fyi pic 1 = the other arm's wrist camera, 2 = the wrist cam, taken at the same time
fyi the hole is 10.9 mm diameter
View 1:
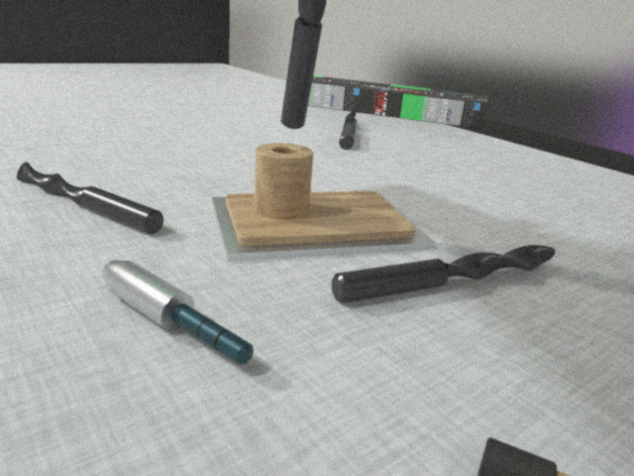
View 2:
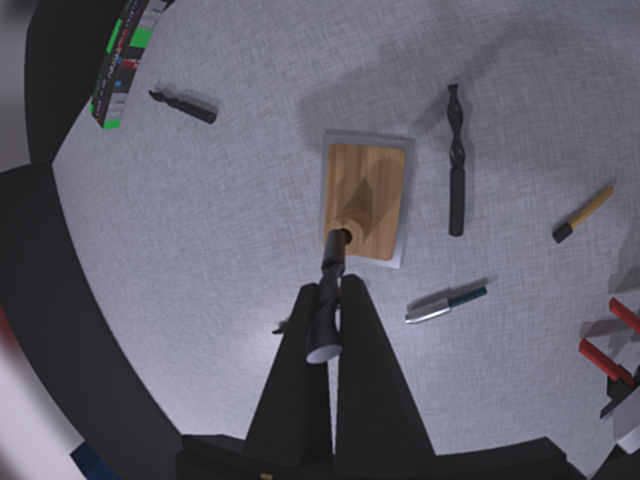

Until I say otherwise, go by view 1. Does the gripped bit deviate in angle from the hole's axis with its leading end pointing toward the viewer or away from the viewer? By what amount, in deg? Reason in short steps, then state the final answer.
If it were straight, the gripped bit would be seen about 78° from end-on
It's seen about 63° from end-on
Its tail end leans 78 - 63 = 15° toward the viewer, so its leading end points away from the viewer
=> away, 15 degrees
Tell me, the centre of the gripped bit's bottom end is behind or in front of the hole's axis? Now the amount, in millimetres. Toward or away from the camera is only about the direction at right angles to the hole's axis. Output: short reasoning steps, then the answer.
View 1: leading end at (292, 124), hole at (284, 149)
View 2: leading end at (336, 237), hole at (343, 236)
Let g be the gap along the axis, d the offset away from view 1's camera, and s the offset to the right in view 1
s ≈ 2.7 mm
In view 1 it looks 11.1 mm out along the axis: 0.97 g + 0.26 d = 11.1
In view 2 it looks -3.0 mm across the axis (right is positive): -0.93 d - 0.37 s = -3.0
Solving: g = 10.9 mm, d = 2.2 mm
=> behind, 2.2 mm
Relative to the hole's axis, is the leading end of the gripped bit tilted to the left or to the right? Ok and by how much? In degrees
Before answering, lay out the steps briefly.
Leading end at (292, 124)
30 mm back along its center line: (303, 56)
If it were straight, that would be at (296, 51)
The difference has a component of 7.0 px to the right
At about 2.49 px/mm, that's 7.0 / 2.49 = 2.8 mm
Its tail end leans asin(2.8 / 30) = 5° that way, so its leading end points to the left
=> left, 5 degrees
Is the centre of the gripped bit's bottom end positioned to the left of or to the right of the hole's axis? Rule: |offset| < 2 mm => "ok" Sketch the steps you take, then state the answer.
Leading end at (292, 124), hole at (284, 149)
Gap along the axis ≈ 10.9 mm
Pushed straight in, it lands at (290, 149)
Its miss has a component of 6.1 px to the right
Scale that way ≈ 2.28 px/mm
Offset = 6.1 / 2.28 = 2.7 mm
=> right
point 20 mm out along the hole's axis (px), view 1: (287, 103)
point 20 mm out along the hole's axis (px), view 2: (333, 247)
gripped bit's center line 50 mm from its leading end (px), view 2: (332, 275)
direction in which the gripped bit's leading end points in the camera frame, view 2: [0.08, -0.32, 0.94]
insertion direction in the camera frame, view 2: [0.35, -0.32, 0.88]
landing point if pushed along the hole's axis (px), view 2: (341, 231)
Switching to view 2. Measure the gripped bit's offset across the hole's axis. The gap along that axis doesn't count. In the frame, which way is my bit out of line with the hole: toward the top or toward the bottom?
top
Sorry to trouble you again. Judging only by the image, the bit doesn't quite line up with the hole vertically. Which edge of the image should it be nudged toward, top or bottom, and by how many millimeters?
Bottom, 3.2 mm
